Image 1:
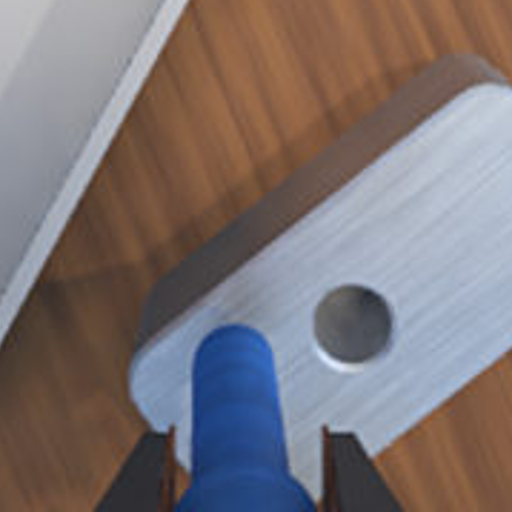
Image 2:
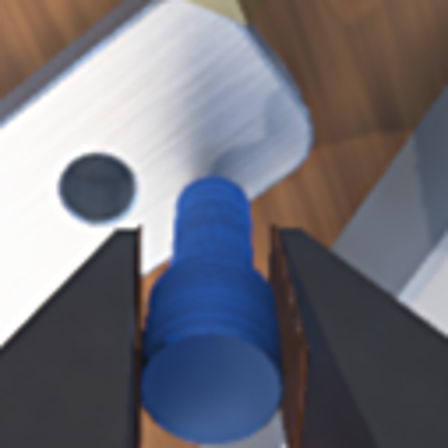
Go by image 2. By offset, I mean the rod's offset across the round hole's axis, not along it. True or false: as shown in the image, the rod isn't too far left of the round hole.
True

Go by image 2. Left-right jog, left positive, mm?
17.0 mm

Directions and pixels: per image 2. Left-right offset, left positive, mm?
-17.0 mm

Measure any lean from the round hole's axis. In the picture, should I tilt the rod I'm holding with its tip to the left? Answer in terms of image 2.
Yes

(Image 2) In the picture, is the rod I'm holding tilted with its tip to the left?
No

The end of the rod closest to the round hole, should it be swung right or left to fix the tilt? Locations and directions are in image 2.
It should be swung left.

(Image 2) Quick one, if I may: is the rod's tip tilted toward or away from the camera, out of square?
Toward

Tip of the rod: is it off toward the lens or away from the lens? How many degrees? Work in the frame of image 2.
Toward the lens, 1.7°

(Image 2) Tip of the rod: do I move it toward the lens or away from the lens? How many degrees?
Away from the lens, 1.7°
